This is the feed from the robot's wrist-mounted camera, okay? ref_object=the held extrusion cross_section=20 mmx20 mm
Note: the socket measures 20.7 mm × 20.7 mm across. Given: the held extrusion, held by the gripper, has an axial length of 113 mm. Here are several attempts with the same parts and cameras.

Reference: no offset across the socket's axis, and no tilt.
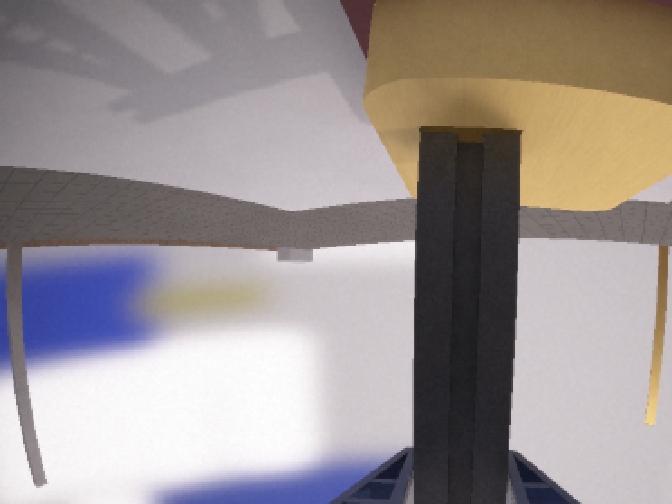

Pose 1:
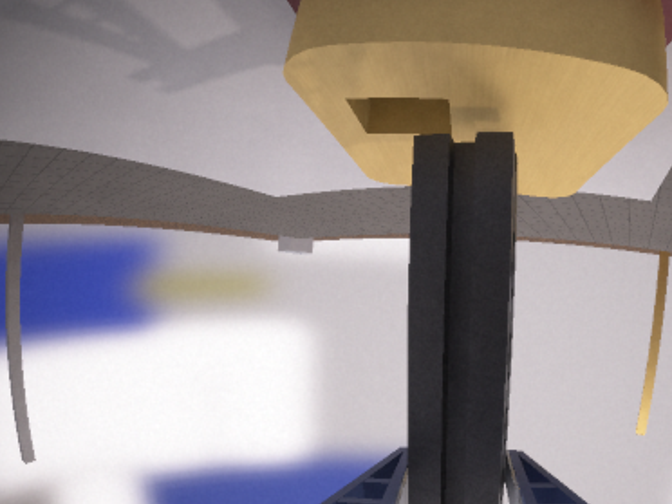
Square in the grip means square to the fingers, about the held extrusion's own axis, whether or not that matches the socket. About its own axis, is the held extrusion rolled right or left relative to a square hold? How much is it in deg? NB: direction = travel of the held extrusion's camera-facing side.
Left, 9°

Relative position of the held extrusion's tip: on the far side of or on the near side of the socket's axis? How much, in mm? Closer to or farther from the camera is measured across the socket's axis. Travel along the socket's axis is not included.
Far side, 1.4 mm

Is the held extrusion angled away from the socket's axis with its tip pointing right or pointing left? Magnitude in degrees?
Left, 3°

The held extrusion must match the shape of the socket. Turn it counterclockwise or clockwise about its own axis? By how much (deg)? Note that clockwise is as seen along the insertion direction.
Clockwise, 9°

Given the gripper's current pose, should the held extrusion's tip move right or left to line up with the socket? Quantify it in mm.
Left, 15.3 mm

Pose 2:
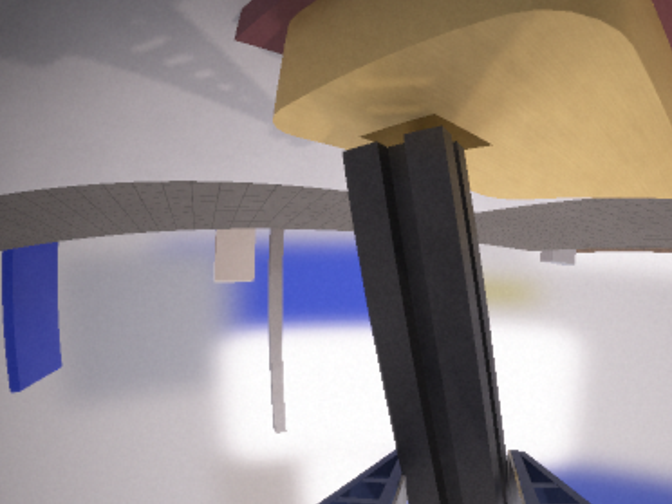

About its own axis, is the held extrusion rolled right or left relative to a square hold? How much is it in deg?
Left, 11°

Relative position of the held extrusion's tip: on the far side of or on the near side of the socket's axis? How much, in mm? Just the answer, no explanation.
Near side, 3.8 mm

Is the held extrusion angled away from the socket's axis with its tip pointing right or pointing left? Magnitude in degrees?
Left, 11°

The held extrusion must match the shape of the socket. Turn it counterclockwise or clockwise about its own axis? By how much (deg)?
Counterclockwise, 23°

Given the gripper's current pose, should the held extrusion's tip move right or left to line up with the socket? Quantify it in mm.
Right, 4.0 mm

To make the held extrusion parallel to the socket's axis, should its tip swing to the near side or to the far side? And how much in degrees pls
Far side, 3°

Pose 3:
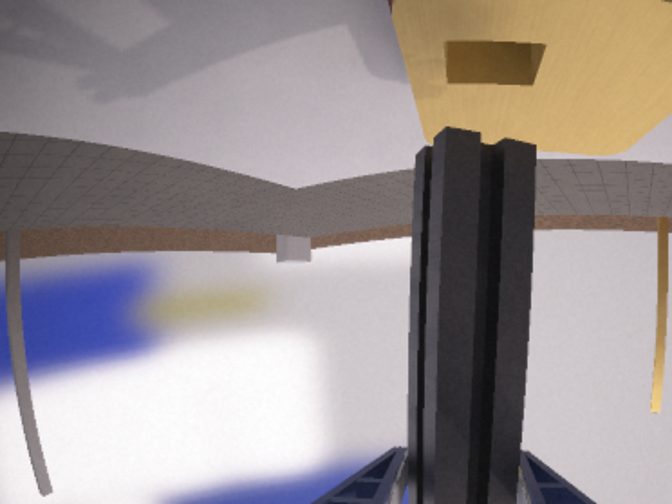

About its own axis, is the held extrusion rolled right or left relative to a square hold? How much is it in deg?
Right, 23°

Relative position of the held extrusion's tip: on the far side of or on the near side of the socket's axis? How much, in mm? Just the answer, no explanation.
Far side, 3.1 mm

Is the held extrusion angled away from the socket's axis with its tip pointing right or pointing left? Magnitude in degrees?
Right, 3°

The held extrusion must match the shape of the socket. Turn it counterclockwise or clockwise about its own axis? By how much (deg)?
Counterclockwise, 23°

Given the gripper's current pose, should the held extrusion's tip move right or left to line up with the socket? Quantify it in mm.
Right, 4.6 mm

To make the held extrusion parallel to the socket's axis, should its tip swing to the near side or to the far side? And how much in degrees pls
0°

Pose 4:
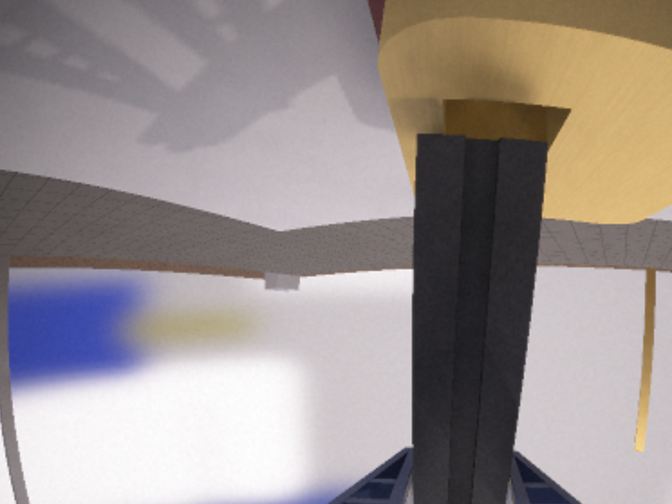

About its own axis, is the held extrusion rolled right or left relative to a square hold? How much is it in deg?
0°

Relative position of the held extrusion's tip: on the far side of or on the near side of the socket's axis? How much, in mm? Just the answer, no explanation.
Near side, 2.5 mm

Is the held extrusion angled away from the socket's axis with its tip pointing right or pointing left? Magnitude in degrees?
Right, 3°

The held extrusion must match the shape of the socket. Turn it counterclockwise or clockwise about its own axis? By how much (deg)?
Clockwise, 2°

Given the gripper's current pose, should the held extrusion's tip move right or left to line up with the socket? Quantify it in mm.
Right, 3.5 mm

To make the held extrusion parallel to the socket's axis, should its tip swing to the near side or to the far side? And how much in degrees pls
Far side, 20°

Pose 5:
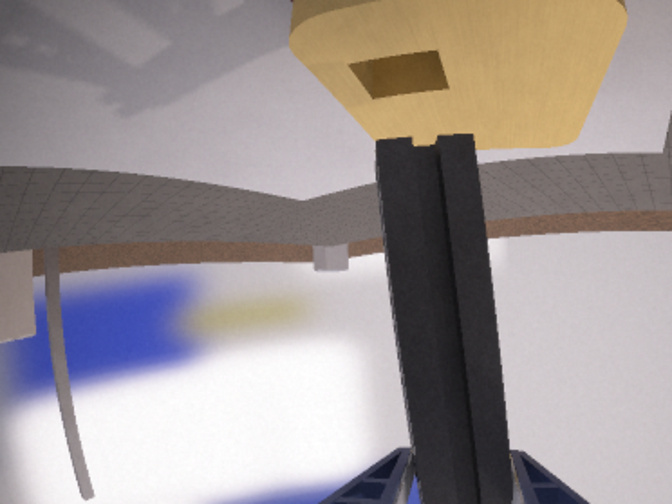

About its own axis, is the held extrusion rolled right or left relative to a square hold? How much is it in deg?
Right, 11°

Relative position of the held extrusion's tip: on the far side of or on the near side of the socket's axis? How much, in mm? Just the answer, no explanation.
Near side, 4.5 mm

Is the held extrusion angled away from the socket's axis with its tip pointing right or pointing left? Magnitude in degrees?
Left, 4°

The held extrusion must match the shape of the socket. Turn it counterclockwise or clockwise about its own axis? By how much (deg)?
Counterclockwise, 17°

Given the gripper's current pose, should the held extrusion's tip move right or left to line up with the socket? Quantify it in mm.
Left, 3.8 mm

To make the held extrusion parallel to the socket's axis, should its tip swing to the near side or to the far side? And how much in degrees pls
Near side, 1°

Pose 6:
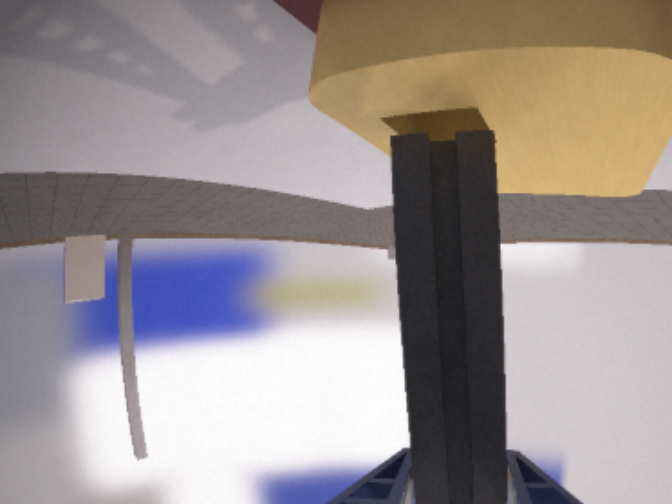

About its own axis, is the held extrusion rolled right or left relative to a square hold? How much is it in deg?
Right, 2°

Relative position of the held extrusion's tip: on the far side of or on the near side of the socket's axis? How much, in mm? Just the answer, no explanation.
Near side, 2.5 mm

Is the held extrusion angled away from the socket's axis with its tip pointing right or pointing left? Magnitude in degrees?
Left, 5°

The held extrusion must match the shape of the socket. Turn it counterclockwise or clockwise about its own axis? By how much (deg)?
Counterclockwise, 17°

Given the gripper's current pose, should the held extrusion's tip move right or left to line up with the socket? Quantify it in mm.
Left, 0.4 mm

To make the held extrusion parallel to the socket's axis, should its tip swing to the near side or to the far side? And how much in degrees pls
Far side, 2°

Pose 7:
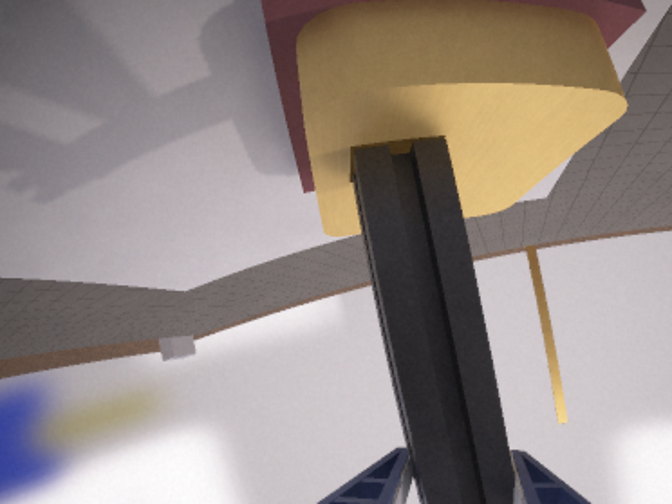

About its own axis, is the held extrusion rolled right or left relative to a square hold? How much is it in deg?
Right, 15°

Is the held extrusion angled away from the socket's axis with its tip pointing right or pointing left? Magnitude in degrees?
0°

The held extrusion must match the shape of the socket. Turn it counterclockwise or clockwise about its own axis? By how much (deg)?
0°

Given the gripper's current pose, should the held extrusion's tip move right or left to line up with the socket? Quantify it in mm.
Left, 0.3 mm

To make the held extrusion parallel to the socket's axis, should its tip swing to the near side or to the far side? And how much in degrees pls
0°
